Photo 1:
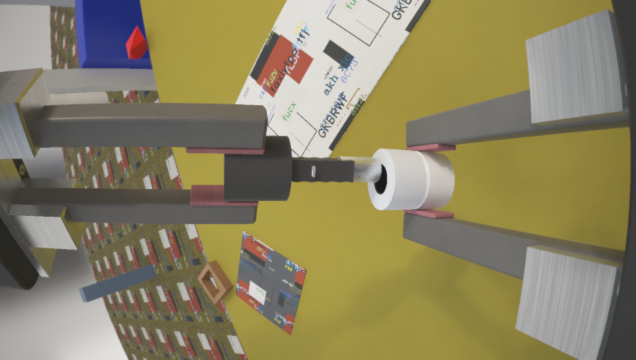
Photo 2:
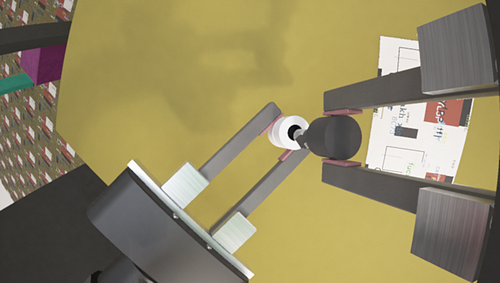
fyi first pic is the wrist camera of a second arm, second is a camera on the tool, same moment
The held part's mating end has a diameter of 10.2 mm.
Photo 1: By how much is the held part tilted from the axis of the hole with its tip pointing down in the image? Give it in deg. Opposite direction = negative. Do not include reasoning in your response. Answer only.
-1
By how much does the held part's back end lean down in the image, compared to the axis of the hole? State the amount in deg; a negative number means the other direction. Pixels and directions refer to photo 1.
1
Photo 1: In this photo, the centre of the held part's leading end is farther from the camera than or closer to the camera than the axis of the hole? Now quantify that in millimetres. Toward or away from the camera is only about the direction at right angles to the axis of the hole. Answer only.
0.5 mm farther
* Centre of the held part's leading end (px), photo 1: (376, 170)
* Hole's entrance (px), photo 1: (380, 179)
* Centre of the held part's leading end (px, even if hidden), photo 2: (299, 136)
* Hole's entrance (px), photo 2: (295, 132)
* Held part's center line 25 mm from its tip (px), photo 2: (314, 136)
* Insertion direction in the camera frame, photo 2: [-0.23, -0.05, 0.97]
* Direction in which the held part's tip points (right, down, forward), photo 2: [-0.23, -0.03, 0.97]
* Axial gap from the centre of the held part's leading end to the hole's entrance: 1.8 mm
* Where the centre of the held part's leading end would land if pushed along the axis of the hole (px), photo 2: (298, 136)
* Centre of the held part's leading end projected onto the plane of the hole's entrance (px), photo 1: (380, 170)
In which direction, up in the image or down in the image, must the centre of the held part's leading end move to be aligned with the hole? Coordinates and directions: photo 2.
Up
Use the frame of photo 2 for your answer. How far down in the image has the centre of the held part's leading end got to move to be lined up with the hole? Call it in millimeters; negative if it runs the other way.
-2.3
